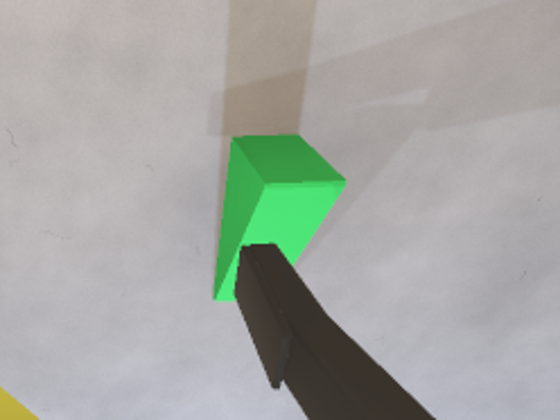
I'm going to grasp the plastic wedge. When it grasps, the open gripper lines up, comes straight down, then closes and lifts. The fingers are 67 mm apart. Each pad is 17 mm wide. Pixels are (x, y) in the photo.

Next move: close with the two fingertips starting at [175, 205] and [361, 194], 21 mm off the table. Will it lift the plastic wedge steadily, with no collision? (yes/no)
yes
